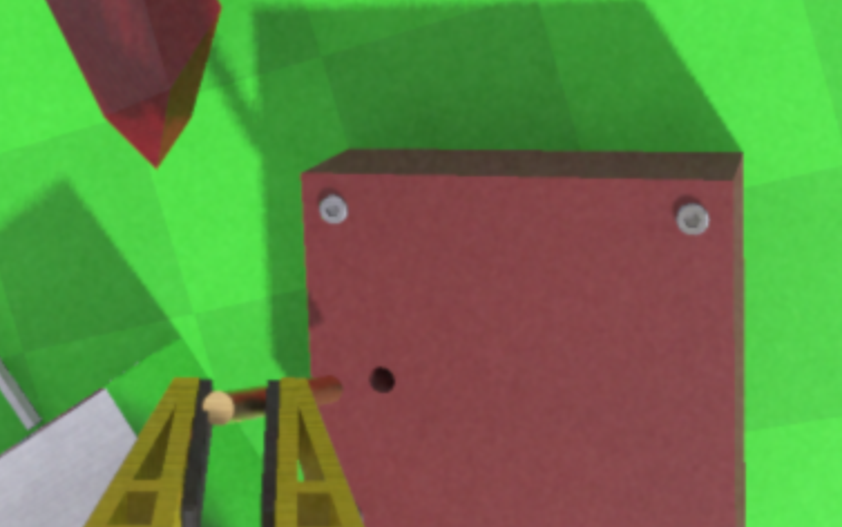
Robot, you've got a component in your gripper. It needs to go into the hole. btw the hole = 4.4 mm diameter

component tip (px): (329, 389)
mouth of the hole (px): (381, 380)
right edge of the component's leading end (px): (342, 390)
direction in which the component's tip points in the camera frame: [0.35, 0.12, 0.93]
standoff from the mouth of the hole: 8.2 mm
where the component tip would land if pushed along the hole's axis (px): (347, 372)
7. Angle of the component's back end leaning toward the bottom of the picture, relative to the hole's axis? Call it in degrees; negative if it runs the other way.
-15.6
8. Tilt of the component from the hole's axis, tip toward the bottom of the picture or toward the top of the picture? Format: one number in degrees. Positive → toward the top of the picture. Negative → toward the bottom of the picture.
-15.6
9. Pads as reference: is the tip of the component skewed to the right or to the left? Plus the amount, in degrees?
20.6° right
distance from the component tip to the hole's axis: 5.8 mm
